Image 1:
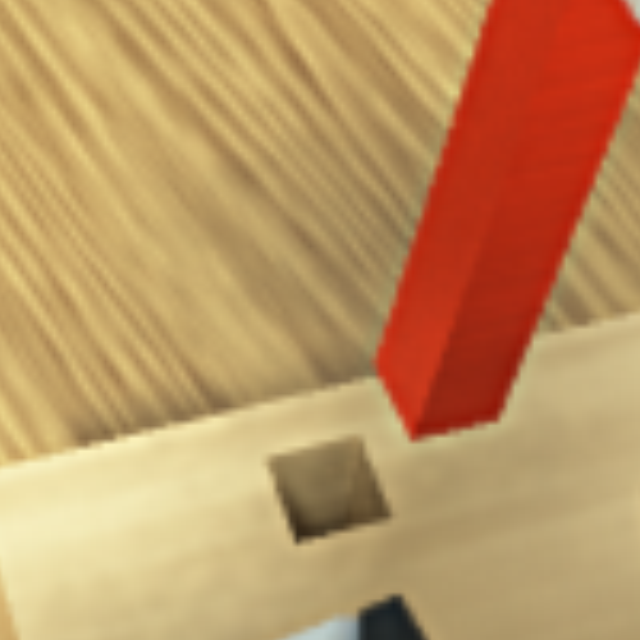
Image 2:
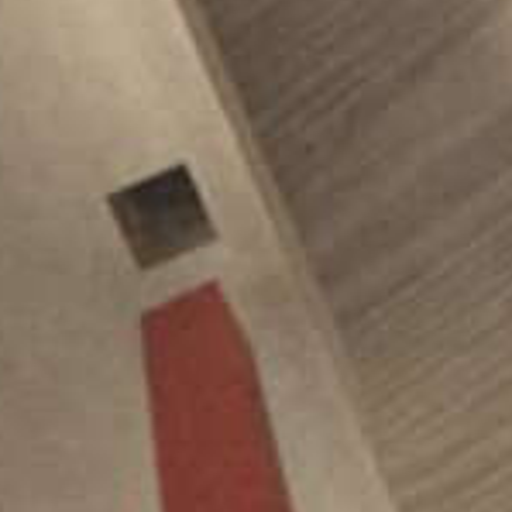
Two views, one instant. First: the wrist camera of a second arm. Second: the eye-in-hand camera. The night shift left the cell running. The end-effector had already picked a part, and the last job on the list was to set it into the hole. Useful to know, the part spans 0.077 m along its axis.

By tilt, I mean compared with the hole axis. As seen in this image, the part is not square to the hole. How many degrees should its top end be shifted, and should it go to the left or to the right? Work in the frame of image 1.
5 degrees, to the left

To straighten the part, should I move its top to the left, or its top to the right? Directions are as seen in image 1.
Top to the left

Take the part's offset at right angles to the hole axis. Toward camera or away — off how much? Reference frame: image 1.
4 mm away from the camera.

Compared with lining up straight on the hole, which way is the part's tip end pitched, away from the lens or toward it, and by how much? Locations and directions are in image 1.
Toward the lens, 4°

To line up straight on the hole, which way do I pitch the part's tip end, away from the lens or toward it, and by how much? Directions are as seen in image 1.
Away from the lens, 4°

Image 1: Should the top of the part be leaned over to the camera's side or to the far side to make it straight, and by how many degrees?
To the camera's side, 4 degrees.

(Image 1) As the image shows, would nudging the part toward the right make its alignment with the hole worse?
Yes

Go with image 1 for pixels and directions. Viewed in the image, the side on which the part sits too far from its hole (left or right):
Right
